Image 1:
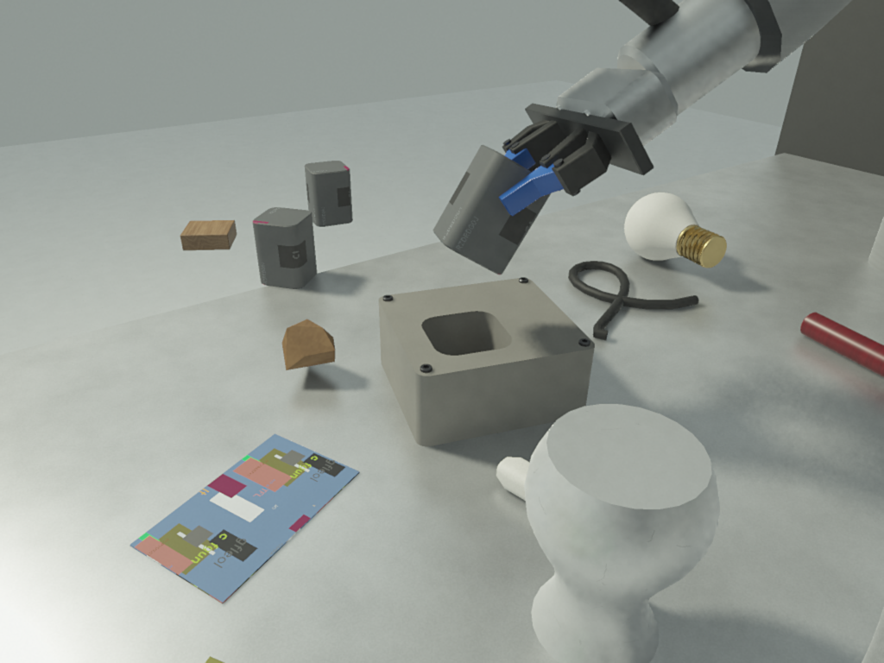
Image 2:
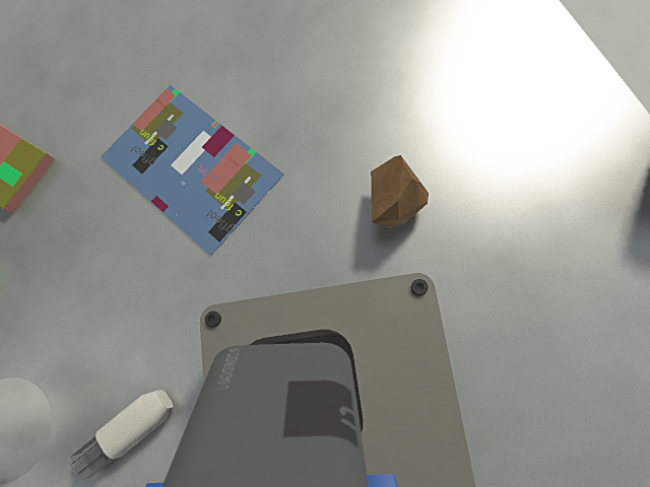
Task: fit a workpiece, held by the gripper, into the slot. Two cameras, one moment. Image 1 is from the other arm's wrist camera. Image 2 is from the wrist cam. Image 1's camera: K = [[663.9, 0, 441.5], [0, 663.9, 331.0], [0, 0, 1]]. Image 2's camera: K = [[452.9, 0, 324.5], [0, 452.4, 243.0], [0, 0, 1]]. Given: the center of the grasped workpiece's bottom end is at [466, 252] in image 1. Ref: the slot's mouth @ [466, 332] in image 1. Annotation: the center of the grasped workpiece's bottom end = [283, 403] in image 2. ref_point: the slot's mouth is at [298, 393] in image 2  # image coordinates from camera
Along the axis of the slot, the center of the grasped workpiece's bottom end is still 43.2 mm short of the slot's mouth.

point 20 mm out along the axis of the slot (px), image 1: [467, 298]
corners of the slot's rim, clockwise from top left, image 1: [416, 319], [488, 308], [518, 345], [440, 358]
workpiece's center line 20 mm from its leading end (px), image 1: [486, 217]
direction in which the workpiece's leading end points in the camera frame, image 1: [-0.50, 0.83, 0.23]
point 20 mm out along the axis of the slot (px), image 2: [287, 398]
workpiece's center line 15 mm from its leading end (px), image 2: [279, 444]
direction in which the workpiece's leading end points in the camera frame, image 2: [-0.02, -0.28, 0.96]
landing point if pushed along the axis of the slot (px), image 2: [309, 392]
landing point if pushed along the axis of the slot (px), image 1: [463, 328]

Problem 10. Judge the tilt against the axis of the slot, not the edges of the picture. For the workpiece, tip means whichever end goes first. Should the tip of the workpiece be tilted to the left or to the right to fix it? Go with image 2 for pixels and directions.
The tip should be tilted to the right.

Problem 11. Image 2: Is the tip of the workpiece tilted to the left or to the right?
The tip is tilted to the left.

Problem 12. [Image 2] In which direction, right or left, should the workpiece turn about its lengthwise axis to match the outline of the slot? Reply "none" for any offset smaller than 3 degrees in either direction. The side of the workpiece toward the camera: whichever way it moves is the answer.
left

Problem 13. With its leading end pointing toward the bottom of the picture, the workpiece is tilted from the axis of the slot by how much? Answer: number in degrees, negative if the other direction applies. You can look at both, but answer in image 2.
-31

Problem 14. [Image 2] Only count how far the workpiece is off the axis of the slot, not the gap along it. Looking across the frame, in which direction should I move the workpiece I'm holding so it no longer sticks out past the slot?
To the left.

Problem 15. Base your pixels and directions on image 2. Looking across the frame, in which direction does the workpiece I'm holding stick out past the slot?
To the right.
